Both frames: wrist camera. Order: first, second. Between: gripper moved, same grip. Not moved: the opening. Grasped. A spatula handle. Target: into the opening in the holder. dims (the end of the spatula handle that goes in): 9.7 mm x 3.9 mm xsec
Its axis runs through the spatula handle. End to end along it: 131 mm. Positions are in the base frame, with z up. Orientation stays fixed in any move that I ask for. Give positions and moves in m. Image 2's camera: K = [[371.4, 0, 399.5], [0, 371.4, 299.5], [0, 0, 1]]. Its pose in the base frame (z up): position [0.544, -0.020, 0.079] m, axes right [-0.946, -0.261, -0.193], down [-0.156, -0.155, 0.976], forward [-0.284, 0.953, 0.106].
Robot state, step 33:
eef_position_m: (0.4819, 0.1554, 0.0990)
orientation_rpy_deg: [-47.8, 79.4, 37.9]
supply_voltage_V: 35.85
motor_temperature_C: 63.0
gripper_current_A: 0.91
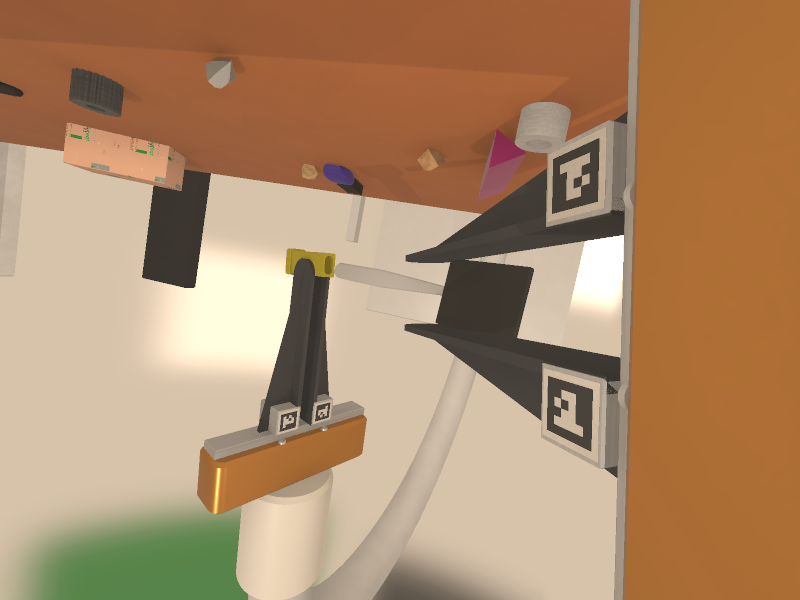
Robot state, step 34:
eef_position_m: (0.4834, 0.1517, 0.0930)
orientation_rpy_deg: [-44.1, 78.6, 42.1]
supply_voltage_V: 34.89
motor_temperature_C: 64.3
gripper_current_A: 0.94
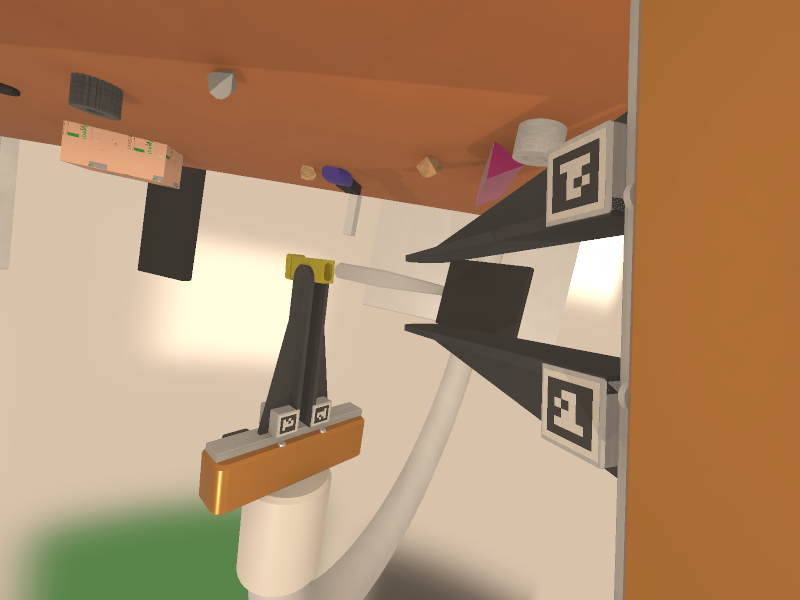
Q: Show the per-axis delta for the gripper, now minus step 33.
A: (0.0015, -0.0037, -0.0060)

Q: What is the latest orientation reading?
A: [-44.1, 78.6, 42.1]
